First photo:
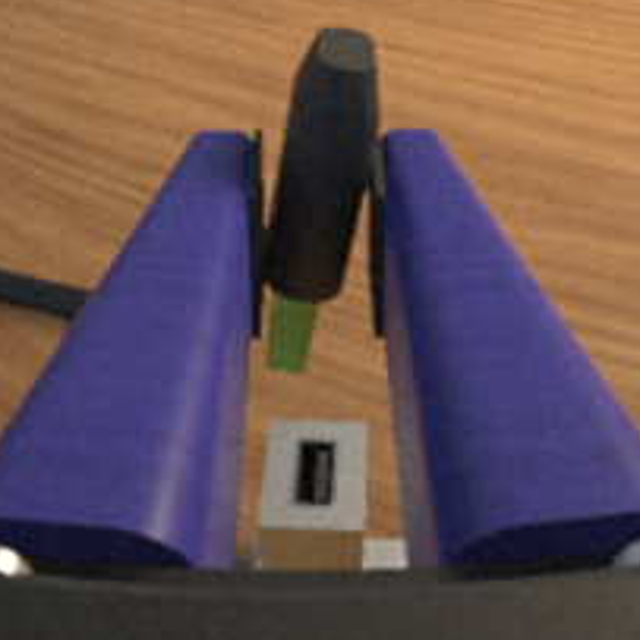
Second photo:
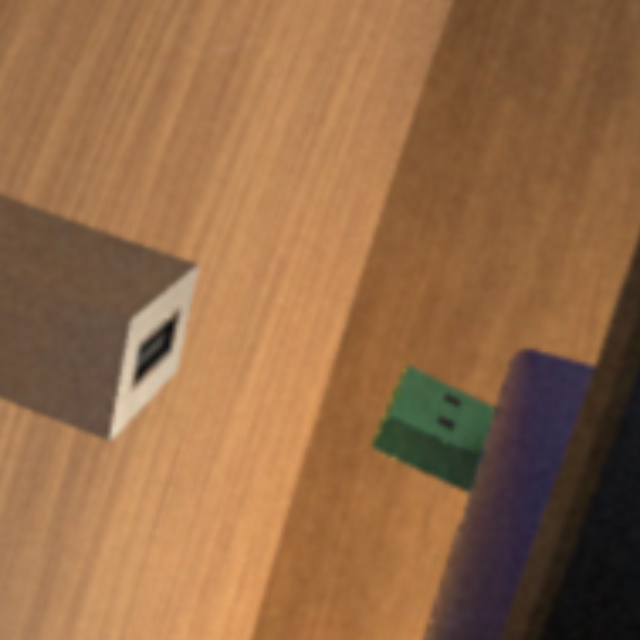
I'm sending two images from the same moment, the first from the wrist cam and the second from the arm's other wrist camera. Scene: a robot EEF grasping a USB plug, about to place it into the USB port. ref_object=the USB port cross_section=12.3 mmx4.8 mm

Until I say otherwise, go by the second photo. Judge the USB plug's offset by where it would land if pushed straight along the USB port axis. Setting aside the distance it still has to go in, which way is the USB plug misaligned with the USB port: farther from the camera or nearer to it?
Nearer
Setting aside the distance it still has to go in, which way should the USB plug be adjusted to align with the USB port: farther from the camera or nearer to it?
Farther
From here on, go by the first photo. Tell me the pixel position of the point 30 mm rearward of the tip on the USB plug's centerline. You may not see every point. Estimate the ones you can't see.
(330, 126)
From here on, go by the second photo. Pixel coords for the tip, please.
(388, 403)
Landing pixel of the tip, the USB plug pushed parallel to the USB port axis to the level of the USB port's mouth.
(155, 327)
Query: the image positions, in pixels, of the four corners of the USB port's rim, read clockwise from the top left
(139, 346), (179, 310), (171, 349), (131, 388)
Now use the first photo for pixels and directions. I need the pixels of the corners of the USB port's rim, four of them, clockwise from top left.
(300, 440), (335, 442), (331, 505), (293, 504)
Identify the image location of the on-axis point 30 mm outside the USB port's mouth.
(311, 301)
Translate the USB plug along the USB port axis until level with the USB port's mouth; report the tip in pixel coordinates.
(291, 481)
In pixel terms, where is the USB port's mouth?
(315, 472)
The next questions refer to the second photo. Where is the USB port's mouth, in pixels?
(156, 347)
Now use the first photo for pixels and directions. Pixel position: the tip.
(285, 340)
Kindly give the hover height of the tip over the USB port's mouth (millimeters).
25 mm
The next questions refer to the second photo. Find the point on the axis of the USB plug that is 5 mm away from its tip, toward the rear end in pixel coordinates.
(433, 425)
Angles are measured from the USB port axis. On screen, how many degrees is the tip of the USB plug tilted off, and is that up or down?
9°, up
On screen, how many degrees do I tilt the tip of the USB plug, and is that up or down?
9°, down
